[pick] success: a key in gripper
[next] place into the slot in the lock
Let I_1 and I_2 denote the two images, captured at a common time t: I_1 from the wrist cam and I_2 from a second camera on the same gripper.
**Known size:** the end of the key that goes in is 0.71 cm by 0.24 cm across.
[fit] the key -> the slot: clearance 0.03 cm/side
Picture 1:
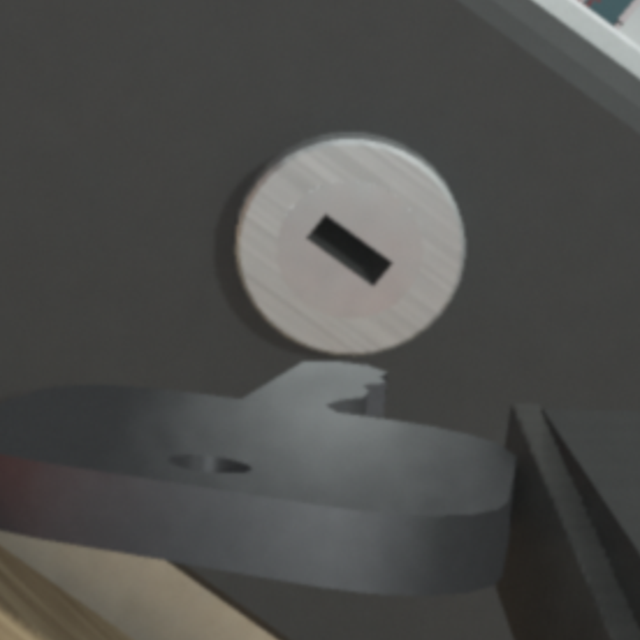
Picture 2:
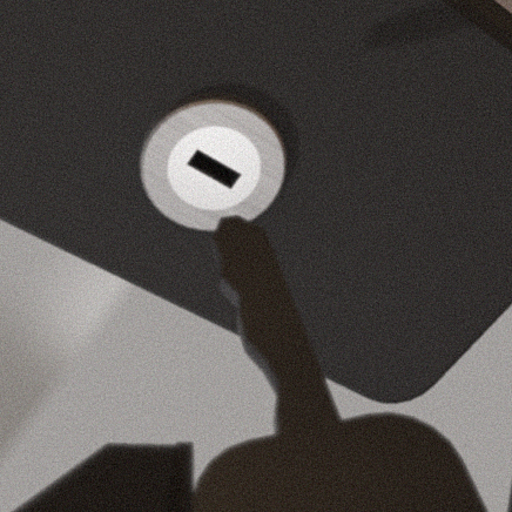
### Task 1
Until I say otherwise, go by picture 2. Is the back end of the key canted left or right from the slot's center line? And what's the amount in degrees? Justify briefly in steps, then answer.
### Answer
Tip at (228, 222)
30 mm back along its center line: (307, 433)
If it were straight, that would be at (253, 385)
The difference has a component of 47.3 px right
At about 10.32 px/mm, that's 47.3 / 10.32 = 4.6 mm
Its back end leans asin(4.6 / 30) = 9° that way, so its tip points left
So: 9° right
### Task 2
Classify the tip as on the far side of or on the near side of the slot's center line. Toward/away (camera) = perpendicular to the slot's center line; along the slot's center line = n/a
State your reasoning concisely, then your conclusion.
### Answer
Picture 2: tip at (228, 222), slot at (214, 169)
Picture 1: tip at (353, 379), slot at (349, 250)
Let g be the gap along the axis, d the offset away from picture 2's camera, and s the offset to the right in picture 2
s ≈ 0.8 mm
In picture 2 it looks 6.6 mm out along the axis: 0.46 g + 0.89 d - 0.01 s = 6.6
In picture 1 it looks 10.0 mm out along the axis: 0.32 g - 0.95 d - 0.05 s = 10.0
Solving: g = 21.1 mm, d = -3.5 mm
So: Near side
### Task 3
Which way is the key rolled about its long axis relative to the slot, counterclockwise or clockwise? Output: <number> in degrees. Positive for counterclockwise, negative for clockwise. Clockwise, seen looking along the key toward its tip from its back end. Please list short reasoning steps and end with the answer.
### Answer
Across its tip, its midline runs from (220, 224) to (237, 221)
Matched to the slot, that would run from (221, 220) to (235, 225)
So it's rolled about 33° counterclockwise
So: 33
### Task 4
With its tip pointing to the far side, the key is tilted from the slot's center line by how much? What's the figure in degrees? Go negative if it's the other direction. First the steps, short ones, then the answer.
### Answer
If it were straight, the key would be seen about 31° from end-on
It's seen about 49° from end-on
Its back end leans 49 - 31 = 18° to the far side, so its tip points to the near side
So: -18
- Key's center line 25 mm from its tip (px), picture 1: (300, 422)
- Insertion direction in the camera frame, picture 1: [0.11, -0.22, 0.97]
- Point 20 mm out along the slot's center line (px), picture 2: (224, 243)
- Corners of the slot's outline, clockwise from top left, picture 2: (197, 148), (242, 174), (230, 189), (185, 164)
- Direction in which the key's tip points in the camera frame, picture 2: [-0.29, -0.73, 0.62]
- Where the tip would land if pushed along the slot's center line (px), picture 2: (216, 146)
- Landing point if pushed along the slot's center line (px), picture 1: (343, 286)
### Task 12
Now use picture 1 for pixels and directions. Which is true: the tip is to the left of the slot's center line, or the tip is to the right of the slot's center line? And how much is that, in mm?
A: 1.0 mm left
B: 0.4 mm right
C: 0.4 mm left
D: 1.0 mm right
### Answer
A
